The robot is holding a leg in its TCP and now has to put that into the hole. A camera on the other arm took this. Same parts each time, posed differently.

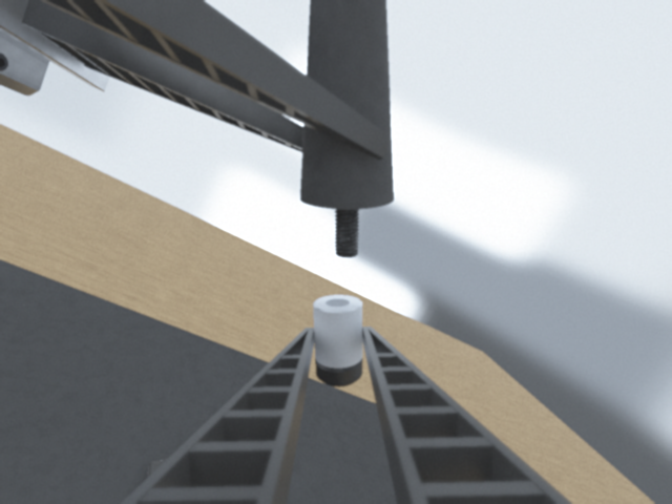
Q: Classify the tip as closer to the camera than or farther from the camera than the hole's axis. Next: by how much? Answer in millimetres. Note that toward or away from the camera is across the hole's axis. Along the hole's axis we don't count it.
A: 2.8 mm closer
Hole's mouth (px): (337, 302)

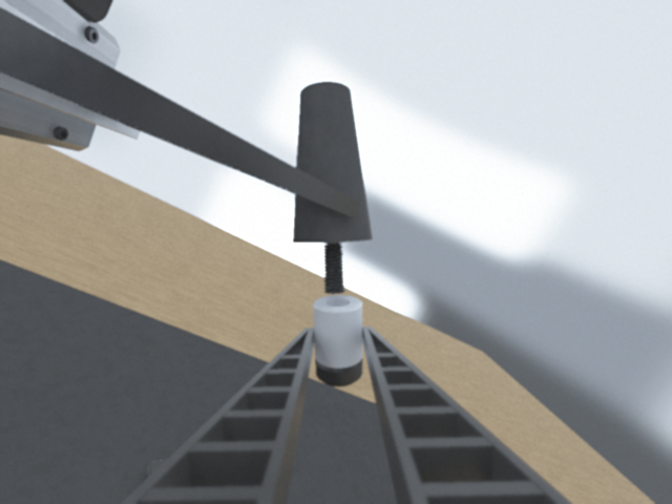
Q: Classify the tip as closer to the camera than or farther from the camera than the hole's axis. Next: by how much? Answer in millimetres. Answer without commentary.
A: 4.5 mm farther
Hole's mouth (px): (337, 302)

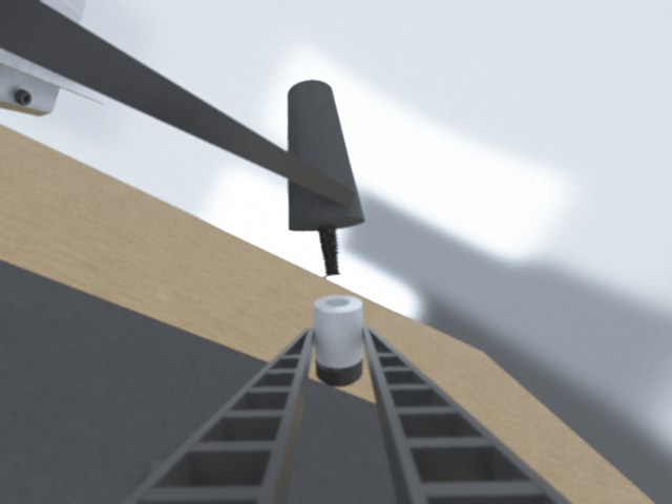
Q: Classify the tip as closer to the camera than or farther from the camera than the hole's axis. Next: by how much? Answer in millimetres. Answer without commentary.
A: 5.3 mm farther
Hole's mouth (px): (337, 302)
